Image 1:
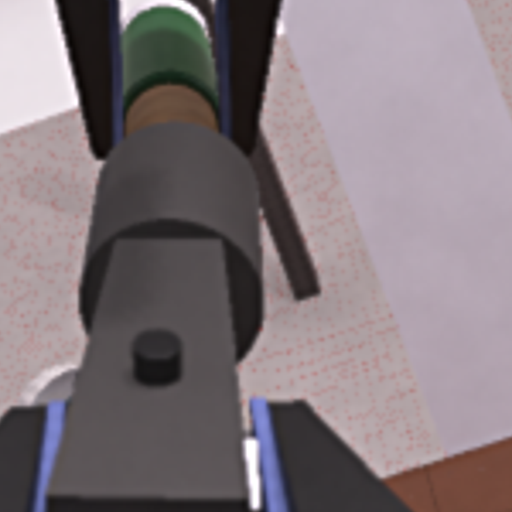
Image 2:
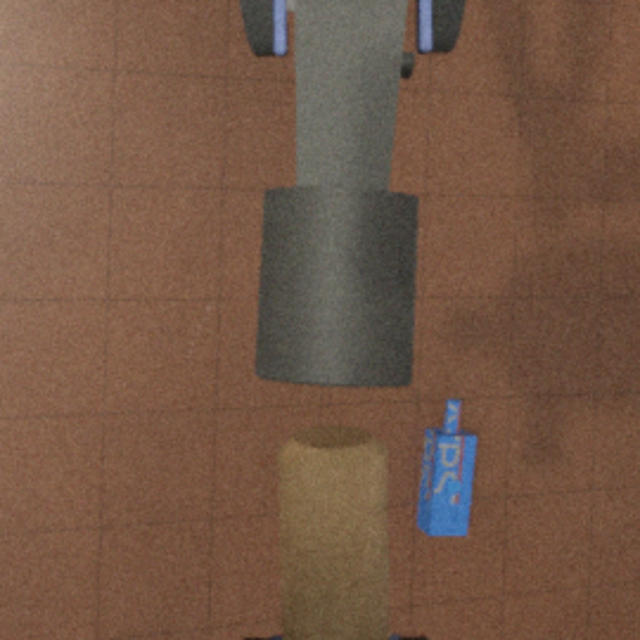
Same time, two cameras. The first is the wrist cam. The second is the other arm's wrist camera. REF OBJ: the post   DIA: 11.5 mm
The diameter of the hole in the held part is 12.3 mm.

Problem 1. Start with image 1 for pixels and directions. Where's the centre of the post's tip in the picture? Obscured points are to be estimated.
(178, 217)

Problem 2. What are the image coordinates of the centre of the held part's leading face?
(177, 195)

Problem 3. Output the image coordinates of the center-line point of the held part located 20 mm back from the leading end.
(170, 313)

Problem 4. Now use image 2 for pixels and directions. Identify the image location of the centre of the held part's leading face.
(333, 380)

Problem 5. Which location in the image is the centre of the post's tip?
(332, 436)

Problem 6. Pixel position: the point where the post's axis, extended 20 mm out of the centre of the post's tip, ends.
(329, 248)

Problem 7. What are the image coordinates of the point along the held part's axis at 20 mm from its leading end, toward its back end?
(342, 182)

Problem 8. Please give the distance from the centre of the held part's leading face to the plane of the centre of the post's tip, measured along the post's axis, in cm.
0.72

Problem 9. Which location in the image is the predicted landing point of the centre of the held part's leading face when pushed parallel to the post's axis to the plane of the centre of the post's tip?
(334, 450)

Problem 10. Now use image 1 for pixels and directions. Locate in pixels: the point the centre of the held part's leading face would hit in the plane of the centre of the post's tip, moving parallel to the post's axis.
(175, 172)

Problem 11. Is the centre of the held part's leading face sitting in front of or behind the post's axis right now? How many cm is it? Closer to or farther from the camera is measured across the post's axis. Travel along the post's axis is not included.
0.47 cm in front

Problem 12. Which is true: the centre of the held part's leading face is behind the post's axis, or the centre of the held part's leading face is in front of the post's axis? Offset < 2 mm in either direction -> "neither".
In front

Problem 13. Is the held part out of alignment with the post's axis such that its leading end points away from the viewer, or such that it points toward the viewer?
Toward

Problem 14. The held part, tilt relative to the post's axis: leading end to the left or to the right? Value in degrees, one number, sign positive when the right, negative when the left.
4

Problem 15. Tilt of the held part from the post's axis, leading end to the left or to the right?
Right

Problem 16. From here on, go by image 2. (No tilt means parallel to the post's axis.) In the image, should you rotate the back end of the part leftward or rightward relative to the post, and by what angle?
Leftward, 4°
